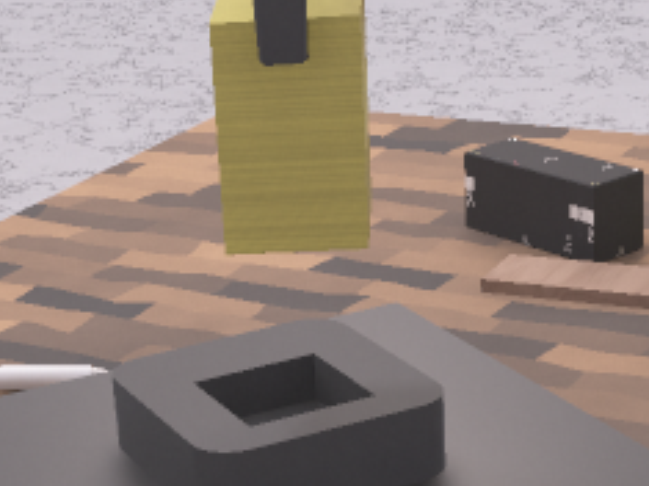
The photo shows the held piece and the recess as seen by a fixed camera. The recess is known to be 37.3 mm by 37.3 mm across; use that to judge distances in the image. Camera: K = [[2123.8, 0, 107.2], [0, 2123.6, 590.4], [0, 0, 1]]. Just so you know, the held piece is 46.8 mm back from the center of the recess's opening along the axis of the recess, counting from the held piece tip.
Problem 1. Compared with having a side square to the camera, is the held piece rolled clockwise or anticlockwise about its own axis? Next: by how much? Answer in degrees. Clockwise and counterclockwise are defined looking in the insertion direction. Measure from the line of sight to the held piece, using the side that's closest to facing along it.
Clockwise, 4°
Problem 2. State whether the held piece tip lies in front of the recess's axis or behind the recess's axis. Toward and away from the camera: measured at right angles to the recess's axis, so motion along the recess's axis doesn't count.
In front
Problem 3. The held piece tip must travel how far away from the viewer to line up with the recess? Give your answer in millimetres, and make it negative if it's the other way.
4
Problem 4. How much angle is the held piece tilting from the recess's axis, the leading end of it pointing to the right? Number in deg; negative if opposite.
0
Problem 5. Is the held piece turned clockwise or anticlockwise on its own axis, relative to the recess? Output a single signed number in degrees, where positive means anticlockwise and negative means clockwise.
-29
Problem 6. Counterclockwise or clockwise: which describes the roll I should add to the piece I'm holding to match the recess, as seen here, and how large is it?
Counterclockwise, 29°.
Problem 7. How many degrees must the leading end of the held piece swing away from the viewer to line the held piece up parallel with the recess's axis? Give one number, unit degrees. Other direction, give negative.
-2
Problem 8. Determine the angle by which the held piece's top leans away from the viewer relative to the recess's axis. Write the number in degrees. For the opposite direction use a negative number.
-2
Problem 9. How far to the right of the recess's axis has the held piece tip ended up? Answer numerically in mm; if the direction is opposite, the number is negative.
7
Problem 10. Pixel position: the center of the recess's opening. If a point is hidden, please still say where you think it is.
(282, 388)
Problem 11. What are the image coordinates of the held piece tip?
(300, 226)
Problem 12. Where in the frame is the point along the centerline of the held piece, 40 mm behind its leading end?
(292, 75)
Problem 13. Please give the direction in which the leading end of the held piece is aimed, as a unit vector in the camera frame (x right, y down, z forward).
[0.09, 0.87, 0.49]
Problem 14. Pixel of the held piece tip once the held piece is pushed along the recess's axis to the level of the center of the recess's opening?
(309, 392)
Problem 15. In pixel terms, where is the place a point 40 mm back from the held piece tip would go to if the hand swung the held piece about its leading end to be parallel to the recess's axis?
(291, 74)
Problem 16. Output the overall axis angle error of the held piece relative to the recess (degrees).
2°
